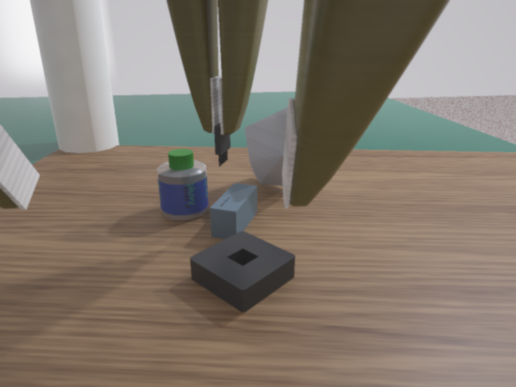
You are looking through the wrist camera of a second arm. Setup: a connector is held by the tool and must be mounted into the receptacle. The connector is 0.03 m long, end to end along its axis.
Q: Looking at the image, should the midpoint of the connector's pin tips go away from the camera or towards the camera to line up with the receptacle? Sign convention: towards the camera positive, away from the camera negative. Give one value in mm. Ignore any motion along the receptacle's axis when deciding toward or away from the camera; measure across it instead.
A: 0

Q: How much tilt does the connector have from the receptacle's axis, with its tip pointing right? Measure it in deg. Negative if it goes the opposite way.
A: 0

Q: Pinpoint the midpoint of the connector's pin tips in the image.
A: x=223, y=163

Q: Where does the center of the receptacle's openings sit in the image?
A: x=224, y=201

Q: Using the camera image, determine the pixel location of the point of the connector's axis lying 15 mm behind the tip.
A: x=222, y=143

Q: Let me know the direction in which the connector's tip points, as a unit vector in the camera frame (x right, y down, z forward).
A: [0.00, 0.92, 0.40]

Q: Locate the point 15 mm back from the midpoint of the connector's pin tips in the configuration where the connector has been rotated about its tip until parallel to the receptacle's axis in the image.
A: x=222, y=143

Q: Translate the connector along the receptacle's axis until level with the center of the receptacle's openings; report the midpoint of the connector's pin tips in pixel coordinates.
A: x=224, y=201

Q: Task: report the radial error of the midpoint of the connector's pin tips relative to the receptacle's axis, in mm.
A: 0
